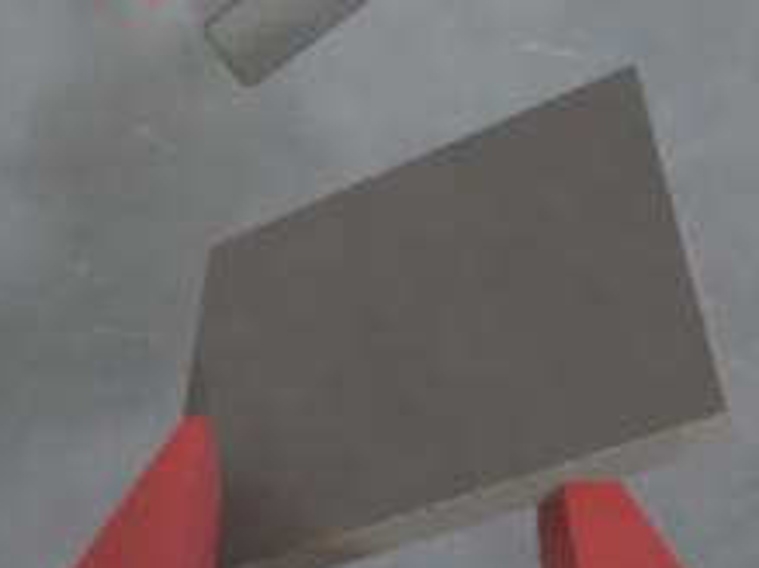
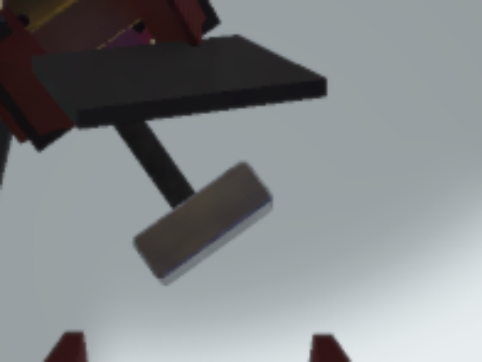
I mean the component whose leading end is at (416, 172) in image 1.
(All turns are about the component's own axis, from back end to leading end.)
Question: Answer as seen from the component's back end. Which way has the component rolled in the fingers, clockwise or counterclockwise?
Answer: Counterclockwise
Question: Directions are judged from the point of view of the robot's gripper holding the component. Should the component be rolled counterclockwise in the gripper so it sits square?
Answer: No
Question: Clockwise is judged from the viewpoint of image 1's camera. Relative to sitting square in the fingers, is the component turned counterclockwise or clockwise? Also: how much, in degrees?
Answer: 29° counterclockwise
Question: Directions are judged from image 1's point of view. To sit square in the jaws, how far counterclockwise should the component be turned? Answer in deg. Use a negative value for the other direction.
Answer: -29
